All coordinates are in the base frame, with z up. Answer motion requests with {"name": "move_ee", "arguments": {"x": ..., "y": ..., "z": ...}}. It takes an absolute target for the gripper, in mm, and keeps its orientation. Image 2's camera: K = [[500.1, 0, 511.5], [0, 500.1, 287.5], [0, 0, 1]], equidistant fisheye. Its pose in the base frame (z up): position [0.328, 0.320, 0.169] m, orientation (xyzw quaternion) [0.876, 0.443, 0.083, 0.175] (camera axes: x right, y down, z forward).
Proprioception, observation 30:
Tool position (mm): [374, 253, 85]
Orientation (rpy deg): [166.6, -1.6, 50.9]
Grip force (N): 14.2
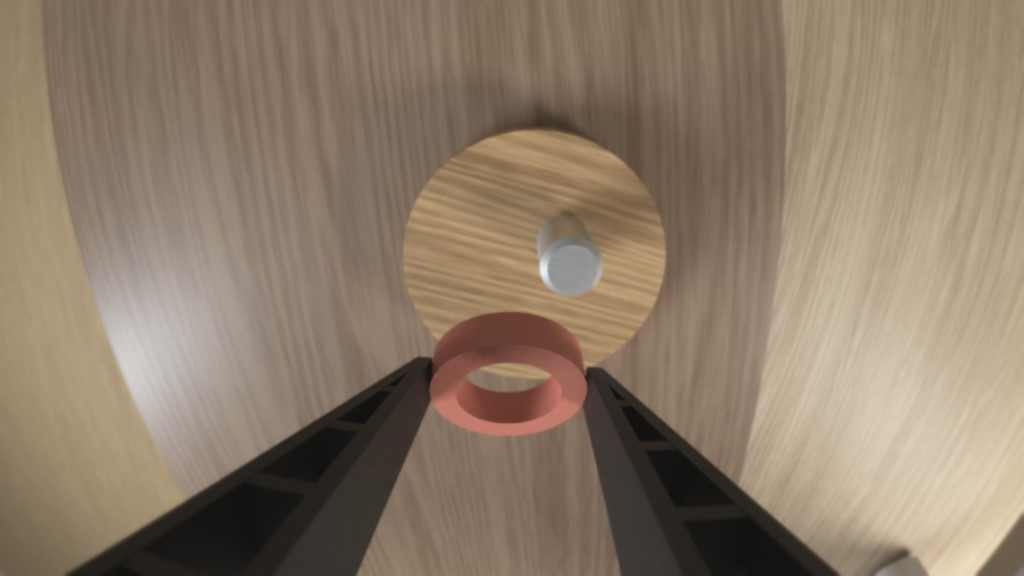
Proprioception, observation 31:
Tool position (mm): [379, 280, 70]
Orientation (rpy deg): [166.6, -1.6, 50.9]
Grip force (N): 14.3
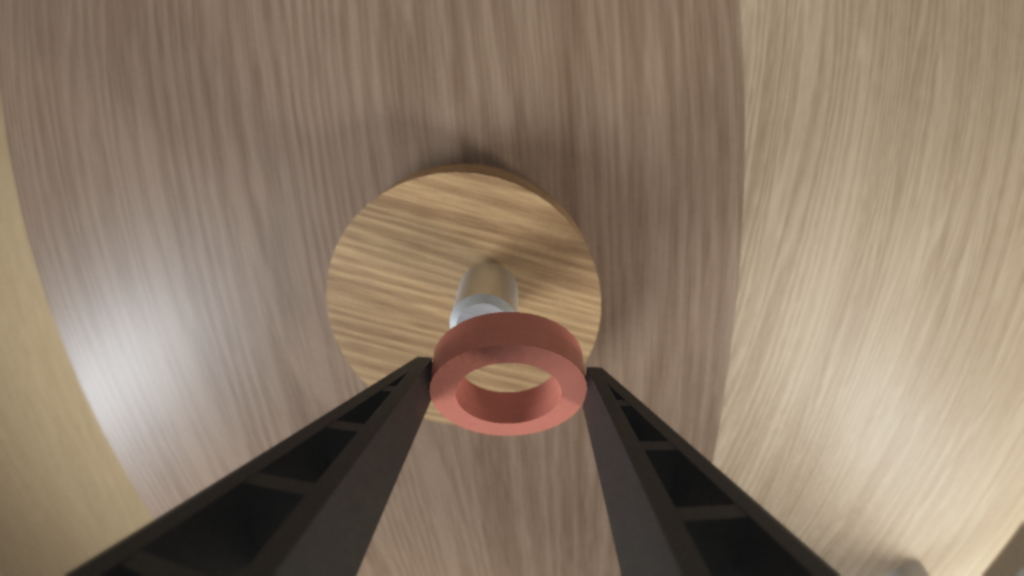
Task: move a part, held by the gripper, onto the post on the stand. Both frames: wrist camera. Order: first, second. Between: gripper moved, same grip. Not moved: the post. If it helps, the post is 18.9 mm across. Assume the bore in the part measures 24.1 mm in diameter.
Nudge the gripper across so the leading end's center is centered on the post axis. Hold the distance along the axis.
{"name": "move_ee", "arguments": {"x": 375, "y": 275, "z": 70}}
